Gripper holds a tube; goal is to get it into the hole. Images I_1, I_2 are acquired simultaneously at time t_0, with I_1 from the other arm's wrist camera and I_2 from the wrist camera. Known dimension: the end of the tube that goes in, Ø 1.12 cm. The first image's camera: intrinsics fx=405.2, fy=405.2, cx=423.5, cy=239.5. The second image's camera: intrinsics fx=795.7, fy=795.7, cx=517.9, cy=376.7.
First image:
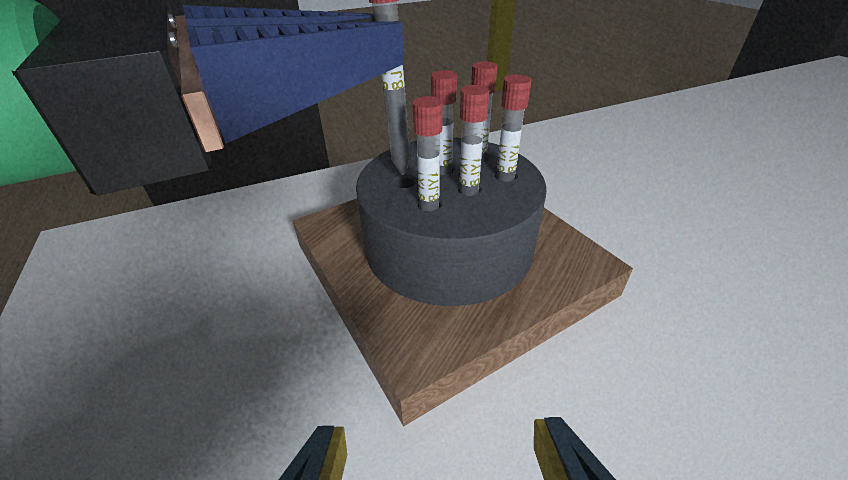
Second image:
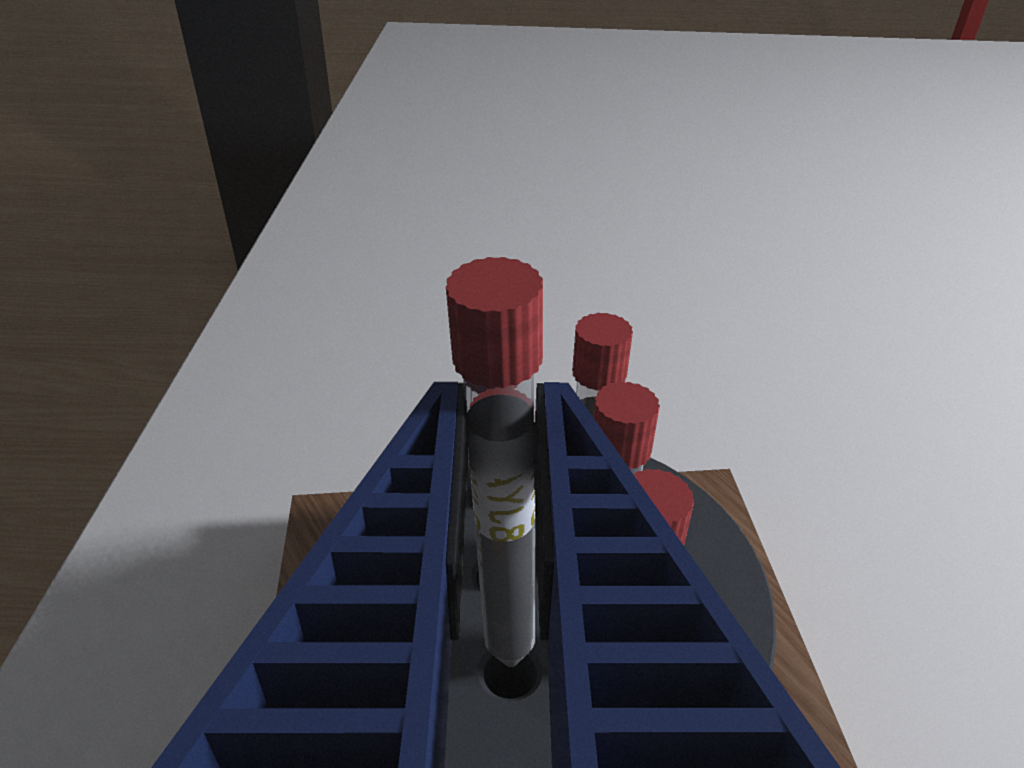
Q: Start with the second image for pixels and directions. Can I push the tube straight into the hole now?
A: Not yet. Tilt the tube's back end 2 degrees to the right, pivoting on its tip. Shift the tube 0.9 mm further from the camera. Then guide it straight in.
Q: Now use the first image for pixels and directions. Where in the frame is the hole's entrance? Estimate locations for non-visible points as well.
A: (404, 181)
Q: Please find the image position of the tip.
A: (403, 173)
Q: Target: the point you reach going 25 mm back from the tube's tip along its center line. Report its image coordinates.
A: (398, 133)
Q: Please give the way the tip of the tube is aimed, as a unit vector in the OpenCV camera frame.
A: [0.06, 0.78, 0.63]
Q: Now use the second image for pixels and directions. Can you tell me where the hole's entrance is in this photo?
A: (510, 670)
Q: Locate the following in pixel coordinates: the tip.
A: (510, 661)
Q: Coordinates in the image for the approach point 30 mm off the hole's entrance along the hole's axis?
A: (512, 592)
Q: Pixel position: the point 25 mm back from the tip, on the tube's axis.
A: (508, 597)
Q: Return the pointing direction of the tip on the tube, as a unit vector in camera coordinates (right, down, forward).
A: [0.02, 0.76, 0.65]
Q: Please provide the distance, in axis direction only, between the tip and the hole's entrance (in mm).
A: 5.4
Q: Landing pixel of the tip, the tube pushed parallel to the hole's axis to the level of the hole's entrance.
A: (510, 674)
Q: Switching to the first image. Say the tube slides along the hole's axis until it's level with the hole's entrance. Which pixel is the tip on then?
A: (403, 181)
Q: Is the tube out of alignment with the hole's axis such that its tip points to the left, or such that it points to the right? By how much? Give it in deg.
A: 2 degrees right
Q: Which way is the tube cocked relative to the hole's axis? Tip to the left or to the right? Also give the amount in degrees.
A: 2 degrees right
